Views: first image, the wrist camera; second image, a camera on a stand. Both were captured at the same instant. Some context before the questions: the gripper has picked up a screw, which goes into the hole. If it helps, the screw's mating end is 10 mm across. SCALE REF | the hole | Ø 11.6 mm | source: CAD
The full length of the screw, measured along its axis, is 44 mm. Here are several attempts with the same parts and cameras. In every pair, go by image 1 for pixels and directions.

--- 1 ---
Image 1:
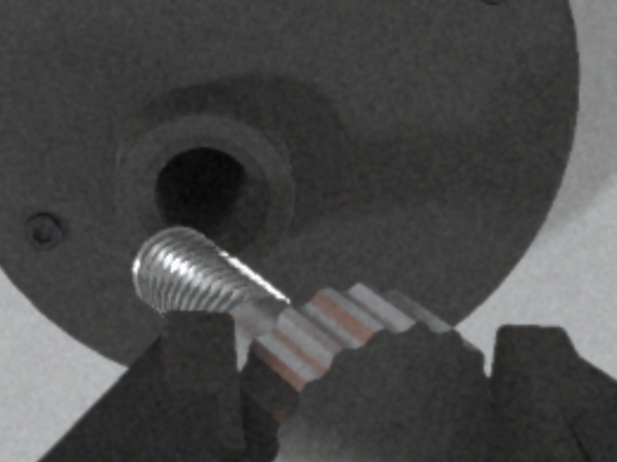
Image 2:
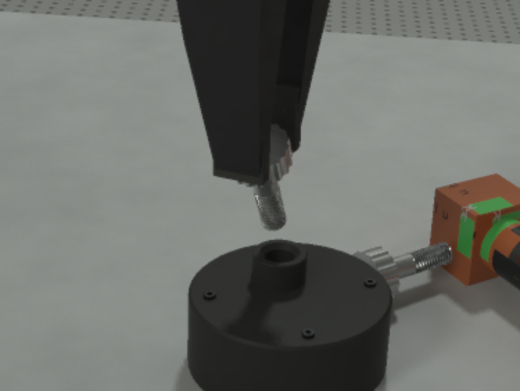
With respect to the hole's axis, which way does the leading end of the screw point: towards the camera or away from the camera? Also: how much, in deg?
towards, 2°
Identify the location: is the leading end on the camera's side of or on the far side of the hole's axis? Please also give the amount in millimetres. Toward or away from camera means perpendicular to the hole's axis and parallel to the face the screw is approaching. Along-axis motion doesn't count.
far side, 4 mm

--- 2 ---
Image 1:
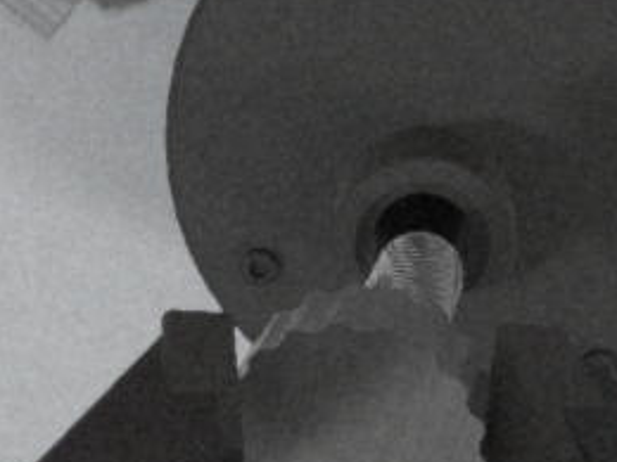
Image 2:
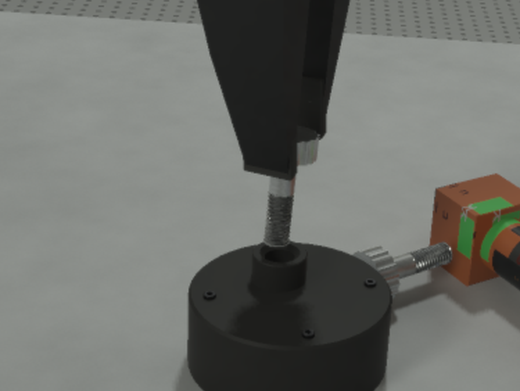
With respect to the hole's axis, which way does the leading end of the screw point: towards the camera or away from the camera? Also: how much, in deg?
away, 1°
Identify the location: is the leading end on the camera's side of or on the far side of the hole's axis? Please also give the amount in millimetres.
far side, 2 mm

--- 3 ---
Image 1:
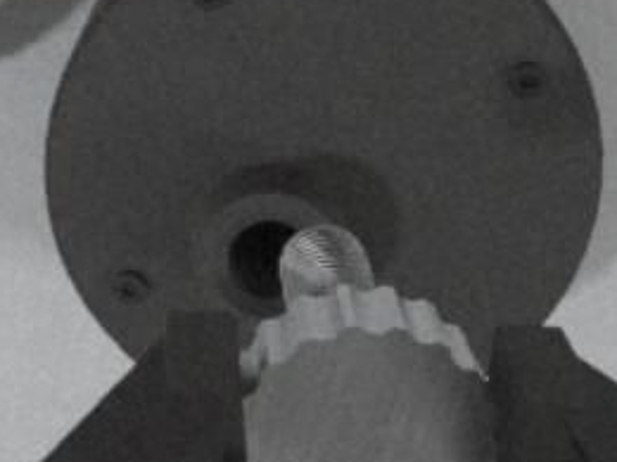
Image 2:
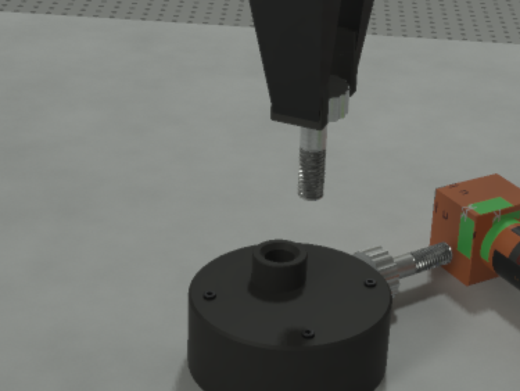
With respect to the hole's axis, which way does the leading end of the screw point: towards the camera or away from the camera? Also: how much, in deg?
0°
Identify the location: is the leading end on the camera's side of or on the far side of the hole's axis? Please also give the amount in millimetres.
camera's side, 12 mm

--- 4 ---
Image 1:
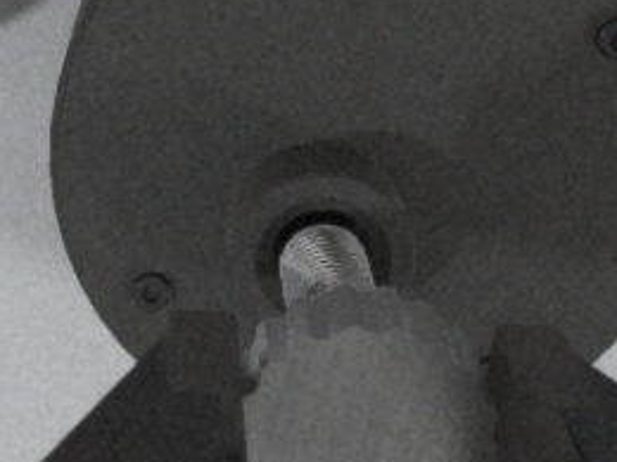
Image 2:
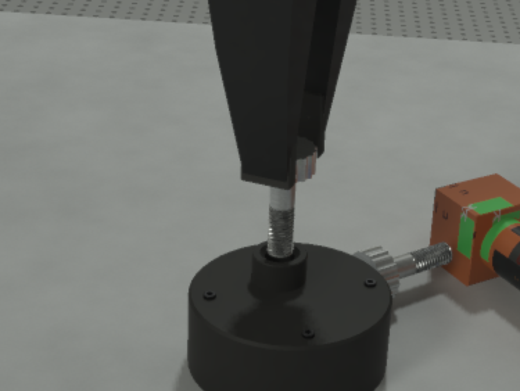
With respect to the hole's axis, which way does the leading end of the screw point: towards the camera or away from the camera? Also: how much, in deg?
0°
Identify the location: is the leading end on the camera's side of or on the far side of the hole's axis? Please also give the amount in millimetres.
0 mm
